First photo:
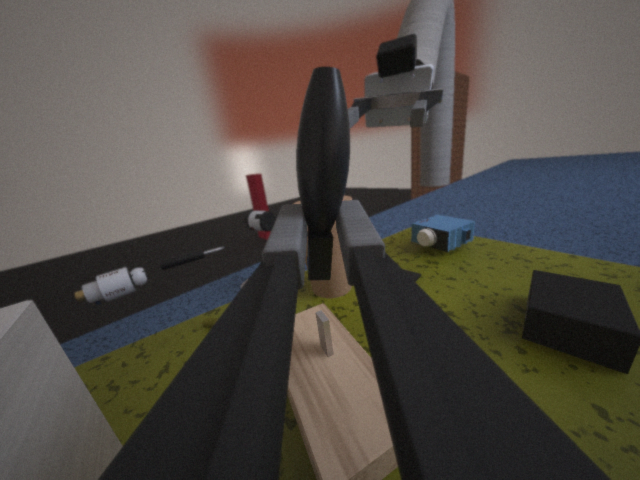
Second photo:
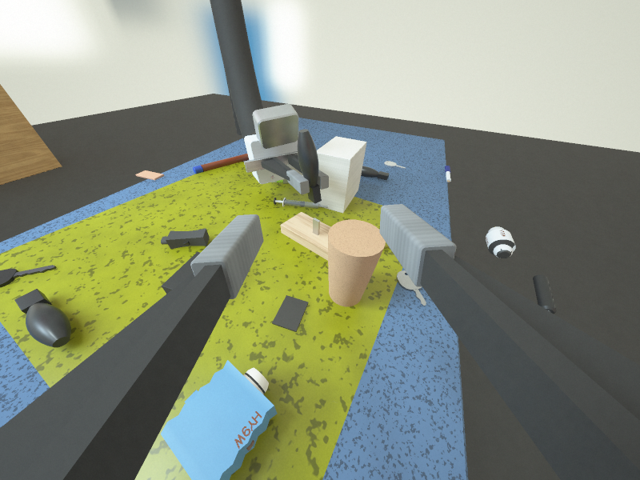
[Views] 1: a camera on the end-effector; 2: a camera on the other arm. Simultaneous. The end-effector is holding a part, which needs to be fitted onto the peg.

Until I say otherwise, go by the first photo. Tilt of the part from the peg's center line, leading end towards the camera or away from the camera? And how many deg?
away, 5°
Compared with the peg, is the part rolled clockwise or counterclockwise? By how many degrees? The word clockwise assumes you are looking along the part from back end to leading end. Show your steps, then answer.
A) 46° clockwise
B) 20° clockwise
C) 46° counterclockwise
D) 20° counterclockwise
Across its leading end, its midline runs from (307, 271) to (328, 271)
Matched to the peg, that would run from (308, 273) to (327, 269)
So it's rolled about 20° clockwise
Final answer: B
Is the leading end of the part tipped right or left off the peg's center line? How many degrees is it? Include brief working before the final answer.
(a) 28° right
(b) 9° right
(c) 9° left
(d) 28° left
Leading end at (318, 271)
50 mm back along its center line: (323, 151)
If it were straight, that would be at (301, 152)
The difference has a component of 21.0 px right
At about 2.73 px/mm, that's 21.0 / 2.73 = 7.7 mm
Its back end leans asin(7.7 / 50) = 9° that way, so its leading end points left
Final answer: c
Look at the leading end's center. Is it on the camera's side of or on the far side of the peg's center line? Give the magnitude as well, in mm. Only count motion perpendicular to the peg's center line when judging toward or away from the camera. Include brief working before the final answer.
The first photo: leading end at (318, 271), peg at (322, 315)
The second photo: leading end at (315, 199), peg at (316, 219)
Let g be the gap along the axis, d the offset away from the first photo's camera, and s the offset to the right in the first photo
s ≈ 1.1 mm
In the first photo it looks 18.6 mm out along the axis: 0.78 g + 0.62 d = 18.6
In the second photo it looks 22.6 mm out along the axis: 0.81 g - 0.5 d - 0.31 s = 22.6
Solving: g = 26.4 mm, d = -3.2 mm
Final answer: camera's side, 3.2 mm
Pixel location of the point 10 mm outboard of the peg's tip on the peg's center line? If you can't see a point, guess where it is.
(319, 298)
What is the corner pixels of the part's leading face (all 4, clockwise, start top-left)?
(307, 263), (326, 262), (330, 280), (308, 281)
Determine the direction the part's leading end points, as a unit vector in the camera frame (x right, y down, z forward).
[-0.04, 0.92, 0.38]
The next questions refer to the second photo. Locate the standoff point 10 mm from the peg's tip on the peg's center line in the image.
(316, 212)
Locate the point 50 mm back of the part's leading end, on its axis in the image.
(307, 156)
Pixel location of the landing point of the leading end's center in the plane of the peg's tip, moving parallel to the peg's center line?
(314, 218)
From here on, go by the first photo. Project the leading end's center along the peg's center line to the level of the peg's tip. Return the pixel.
(325, 320)
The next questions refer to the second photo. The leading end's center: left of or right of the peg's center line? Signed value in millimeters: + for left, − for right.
2.7
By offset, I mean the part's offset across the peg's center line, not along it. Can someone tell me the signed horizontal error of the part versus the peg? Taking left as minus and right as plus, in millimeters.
-2.7 mm
